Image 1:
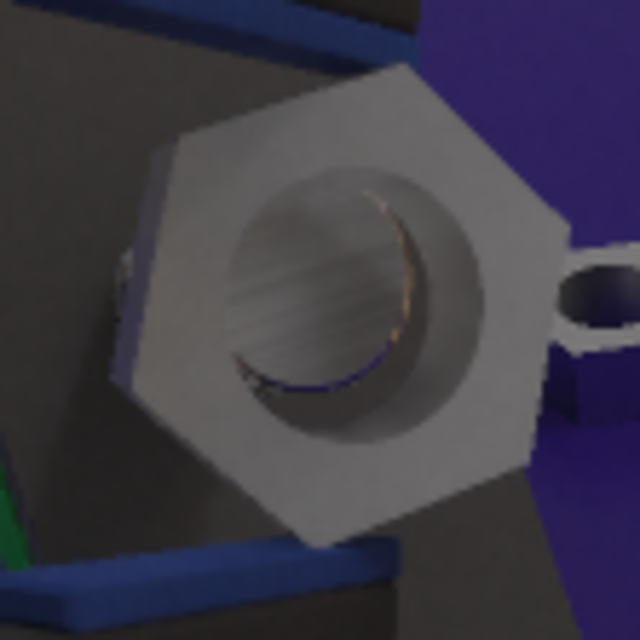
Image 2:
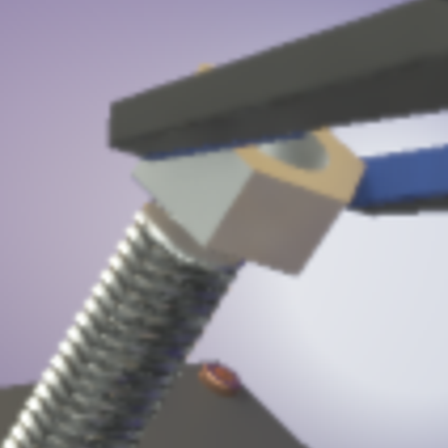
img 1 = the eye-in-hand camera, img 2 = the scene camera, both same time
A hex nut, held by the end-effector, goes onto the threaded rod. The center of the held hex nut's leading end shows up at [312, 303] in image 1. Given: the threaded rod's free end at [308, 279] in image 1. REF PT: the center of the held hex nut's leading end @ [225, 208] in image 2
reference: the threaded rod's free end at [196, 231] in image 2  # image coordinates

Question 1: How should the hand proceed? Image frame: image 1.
Shift the hex nut 1 mm to the right and 2 mm toward the top of the picture. Then push it straight on.

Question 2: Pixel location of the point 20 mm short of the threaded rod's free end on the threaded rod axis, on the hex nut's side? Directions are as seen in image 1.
[376, 267]

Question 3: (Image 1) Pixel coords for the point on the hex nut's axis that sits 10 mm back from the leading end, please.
[343, 304]

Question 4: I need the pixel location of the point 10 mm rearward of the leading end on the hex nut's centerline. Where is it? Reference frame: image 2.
[261, 152]

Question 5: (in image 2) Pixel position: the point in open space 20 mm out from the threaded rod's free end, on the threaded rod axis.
[263, 115]

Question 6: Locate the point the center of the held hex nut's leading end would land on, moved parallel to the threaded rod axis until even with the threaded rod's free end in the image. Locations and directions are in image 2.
[209, 236]

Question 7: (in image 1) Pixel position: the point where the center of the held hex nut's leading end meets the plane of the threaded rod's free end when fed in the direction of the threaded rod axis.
[298, 305]
